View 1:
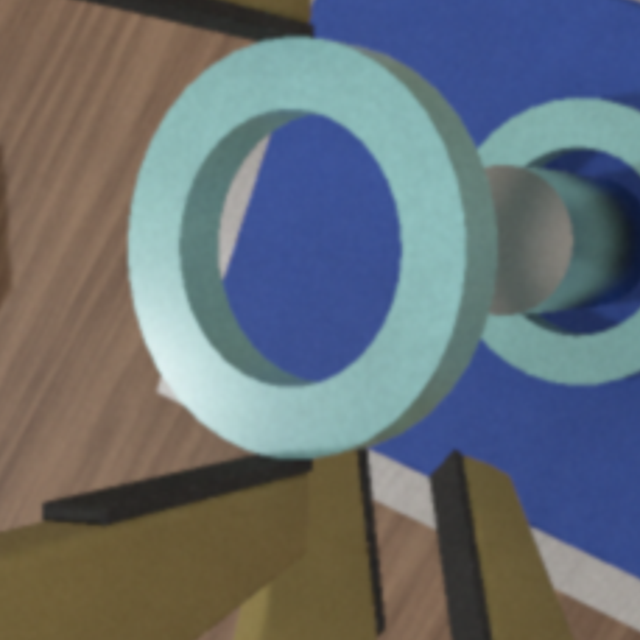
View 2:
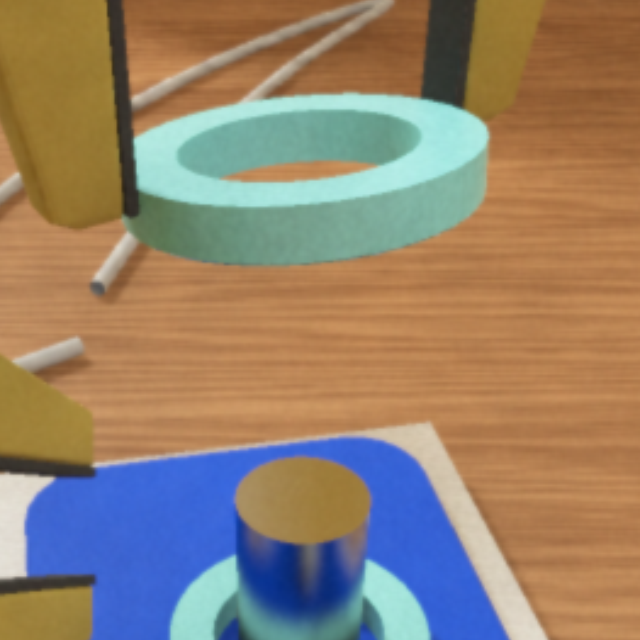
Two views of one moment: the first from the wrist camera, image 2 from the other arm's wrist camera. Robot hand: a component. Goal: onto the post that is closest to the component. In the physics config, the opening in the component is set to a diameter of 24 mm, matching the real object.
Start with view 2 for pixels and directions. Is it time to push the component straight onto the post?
No. Tilt the component's rear end 4 deg right and 6 deg towards the camera, pivoting on its leading end. Then push it straight on.
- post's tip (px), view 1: (501, 240)
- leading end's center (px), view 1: (323, 247)
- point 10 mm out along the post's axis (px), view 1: (464, 239)
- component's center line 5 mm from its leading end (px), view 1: (288, 248)
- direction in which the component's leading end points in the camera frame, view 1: [0.50, 0.00, 0.87]
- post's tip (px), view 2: (302, 498)
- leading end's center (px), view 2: (300, 197)
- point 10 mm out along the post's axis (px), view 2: (304, 433)
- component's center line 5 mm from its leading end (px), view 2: (297, 147)
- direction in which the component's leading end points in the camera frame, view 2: [0.10, 0.82, 0.57]
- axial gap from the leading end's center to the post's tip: 39.2 mm
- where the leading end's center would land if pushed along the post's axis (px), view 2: (293, 497)
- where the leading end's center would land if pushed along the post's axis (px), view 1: (495, 248)
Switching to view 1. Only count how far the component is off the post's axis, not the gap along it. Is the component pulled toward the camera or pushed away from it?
pushed
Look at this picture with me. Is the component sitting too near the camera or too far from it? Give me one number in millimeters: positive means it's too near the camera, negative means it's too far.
-0.7 mm
